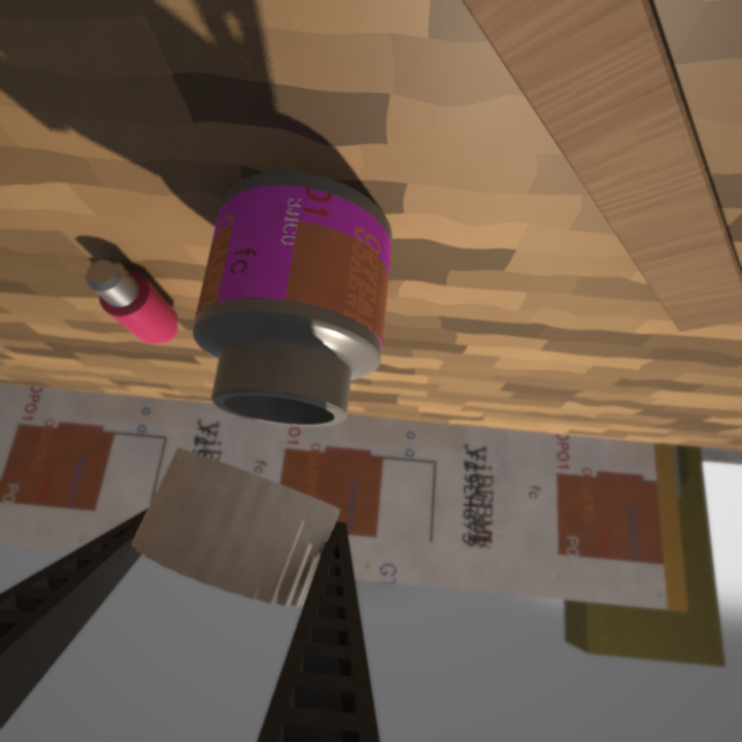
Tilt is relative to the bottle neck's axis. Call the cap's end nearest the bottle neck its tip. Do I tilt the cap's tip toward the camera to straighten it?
No.
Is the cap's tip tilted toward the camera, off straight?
Yes.
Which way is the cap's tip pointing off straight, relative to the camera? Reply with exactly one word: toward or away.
toward
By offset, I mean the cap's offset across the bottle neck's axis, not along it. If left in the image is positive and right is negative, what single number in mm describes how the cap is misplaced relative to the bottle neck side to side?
+2.0 mm
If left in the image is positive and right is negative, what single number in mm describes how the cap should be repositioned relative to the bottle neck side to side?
-2.0 mm
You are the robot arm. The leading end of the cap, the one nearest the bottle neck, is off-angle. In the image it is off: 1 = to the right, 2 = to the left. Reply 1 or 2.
1
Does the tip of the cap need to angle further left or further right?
Further left
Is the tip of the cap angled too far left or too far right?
Too far right
